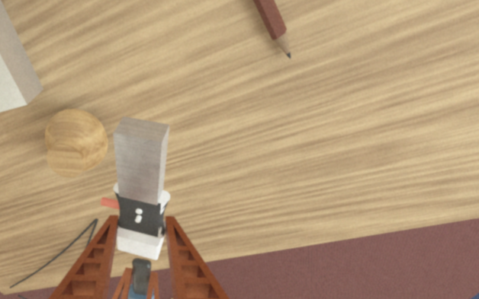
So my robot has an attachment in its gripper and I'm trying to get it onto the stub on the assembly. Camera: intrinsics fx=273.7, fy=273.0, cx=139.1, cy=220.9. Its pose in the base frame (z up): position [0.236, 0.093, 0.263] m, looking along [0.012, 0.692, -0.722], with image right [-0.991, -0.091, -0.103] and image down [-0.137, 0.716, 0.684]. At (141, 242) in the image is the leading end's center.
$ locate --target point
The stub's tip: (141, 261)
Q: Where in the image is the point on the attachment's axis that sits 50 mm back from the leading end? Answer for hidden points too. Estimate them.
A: (141, 163)

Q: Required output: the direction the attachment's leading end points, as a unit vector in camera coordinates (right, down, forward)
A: [0.00, 0.61, 0.80]

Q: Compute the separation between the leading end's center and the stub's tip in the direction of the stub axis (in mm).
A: 23.4 mm

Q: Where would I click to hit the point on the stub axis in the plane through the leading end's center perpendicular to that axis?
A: (142, 238)

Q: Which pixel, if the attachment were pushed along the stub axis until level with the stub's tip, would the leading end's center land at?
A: (140, 265)

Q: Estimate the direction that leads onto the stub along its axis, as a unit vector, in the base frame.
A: [-0.07, 0.98, -0.16]

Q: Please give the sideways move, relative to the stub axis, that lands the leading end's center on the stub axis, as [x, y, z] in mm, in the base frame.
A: [-0.3, -0.4, -2.3]

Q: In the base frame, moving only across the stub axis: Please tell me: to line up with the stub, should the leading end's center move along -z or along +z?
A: -z

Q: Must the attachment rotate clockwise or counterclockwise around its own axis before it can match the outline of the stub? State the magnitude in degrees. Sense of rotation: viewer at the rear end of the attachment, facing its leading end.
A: counterclockwise, 7°

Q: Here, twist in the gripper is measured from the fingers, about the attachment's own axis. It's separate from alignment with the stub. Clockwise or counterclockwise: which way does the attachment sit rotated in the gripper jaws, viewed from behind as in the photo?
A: Clockwise

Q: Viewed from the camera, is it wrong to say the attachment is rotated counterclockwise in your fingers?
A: Yes

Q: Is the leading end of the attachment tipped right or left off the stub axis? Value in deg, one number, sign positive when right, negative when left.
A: 0

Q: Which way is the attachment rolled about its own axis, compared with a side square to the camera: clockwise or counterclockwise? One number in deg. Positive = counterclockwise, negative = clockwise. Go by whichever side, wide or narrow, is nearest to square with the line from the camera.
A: -17

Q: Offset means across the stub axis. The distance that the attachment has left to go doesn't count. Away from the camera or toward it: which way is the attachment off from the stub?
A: toward

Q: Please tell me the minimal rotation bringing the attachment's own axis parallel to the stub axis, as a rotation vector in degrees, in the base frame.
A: [0, 0, 0]
